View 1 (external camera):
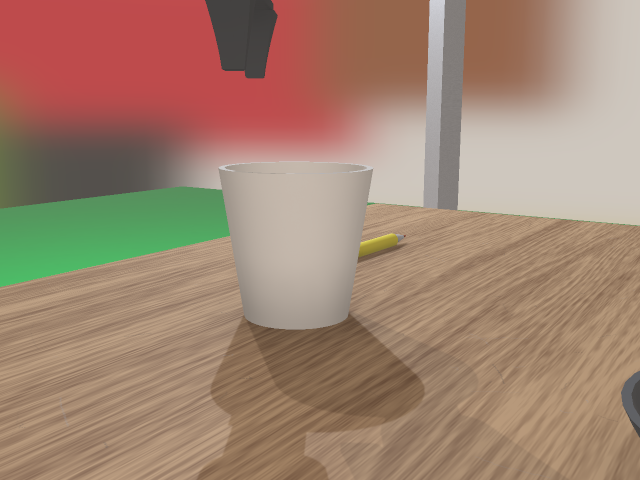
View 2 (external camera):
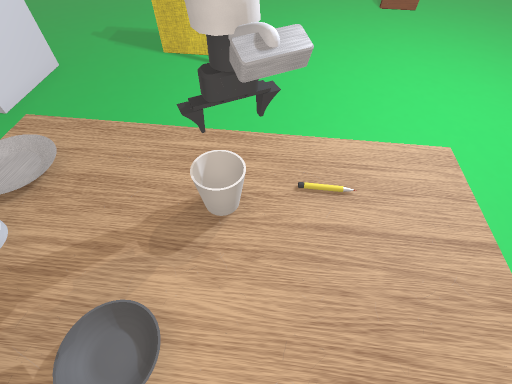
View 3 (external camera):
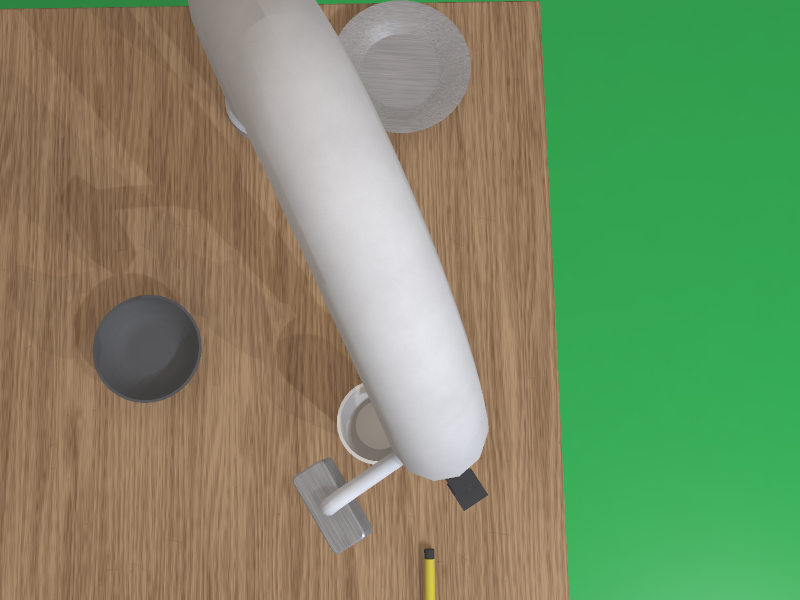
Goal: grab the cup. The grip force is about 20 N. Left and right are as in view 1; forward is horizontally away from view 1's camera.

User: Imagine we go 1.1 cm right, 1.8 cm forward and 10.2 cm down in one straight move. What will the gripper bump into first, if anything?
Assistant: The cup
